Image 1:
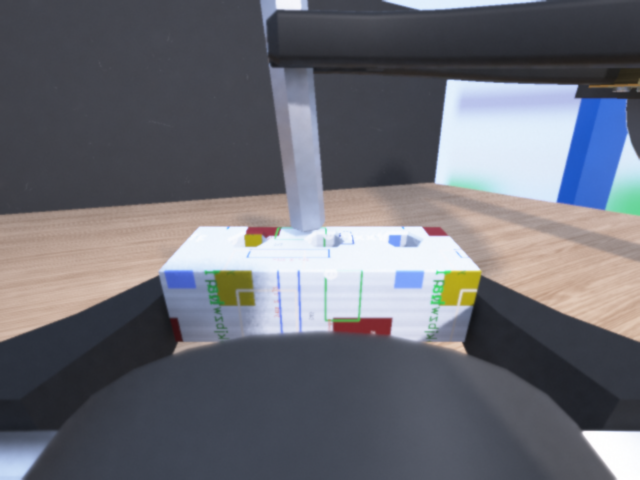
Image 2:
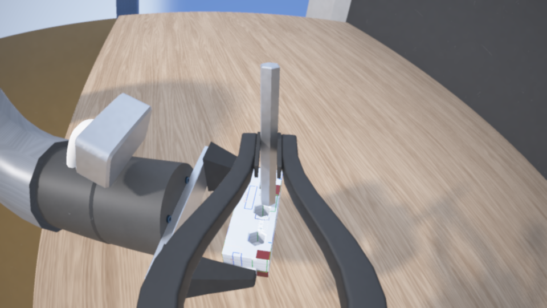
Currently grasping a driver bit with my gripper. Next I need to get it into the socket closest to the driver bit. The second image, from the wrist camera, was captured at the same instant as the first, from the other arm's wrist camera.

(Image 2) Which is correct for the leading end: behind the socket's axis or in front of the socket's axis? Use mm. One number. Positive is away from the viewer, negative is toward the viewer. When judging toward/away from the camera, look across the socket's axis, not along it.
4.2
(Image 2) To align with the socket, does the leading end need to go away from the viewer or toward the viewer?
Toward
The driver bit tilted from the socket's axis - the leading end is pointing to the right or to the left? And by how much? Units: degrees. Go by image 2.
Right, 1.2°
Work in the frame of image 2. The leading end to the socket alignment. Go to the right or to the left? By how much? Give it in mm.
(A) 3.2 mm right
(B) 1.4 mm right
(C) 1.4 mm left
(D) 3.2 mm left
D
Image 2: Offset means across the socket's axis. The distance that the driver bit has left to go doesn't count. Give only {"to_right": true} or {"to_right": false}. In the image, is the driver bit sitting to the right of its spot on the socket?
{"to_right": true}
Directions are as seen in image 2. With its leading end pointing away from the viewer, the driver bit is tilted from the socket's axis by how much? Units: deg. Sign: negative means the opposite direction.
-4.9
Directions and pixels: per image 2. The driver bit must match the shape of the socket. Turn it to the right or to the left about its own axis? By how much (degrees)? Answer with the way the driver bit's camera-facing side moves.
Left, 15.1°
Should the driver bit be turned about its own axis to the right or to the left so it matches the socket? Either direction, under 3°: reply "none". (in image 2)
Left
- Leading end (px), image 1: [308, 225]
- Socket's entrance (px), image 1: [325, 238]
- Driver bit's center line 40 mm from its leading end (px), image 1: [289, 53]
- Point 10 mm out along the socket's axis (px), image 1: [325, 202]
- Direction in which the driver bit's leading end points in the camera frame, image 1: [0.08, 0.89, 0.44]
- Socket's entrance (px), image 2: [262, 209]
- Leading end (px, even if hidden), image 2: [267, 201]
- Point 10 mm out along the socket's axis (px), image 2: [262, 198]
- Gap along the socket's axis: 2.6 mm
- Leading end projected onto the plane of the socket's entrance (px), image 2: [267, 204]
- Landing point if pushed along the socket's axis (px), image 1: [308, 234]
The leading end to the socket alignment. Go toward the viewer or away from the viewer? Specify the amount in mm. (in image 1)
Toward, 2.7 mm
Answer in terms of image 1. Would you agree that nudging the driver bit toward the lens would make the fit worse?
No
